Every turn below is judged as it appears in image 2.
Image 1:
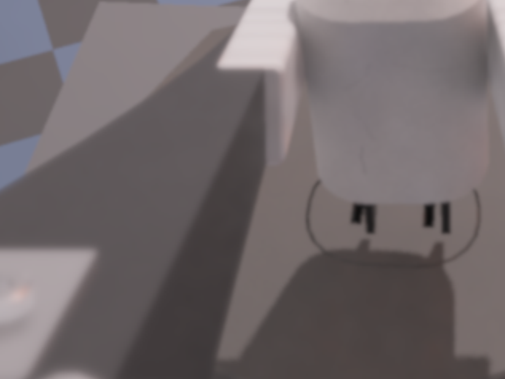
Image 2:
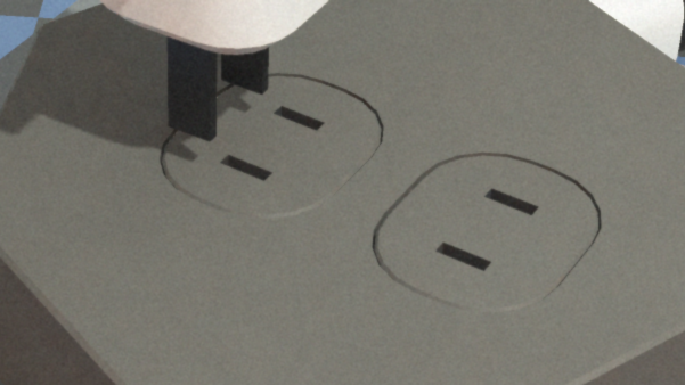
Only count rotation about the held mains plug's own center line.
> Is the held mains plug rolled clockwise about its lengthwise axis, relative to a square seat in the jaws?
yes
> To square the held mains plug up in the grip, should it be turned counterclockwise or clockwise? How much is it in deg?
counterclockwise, 2°
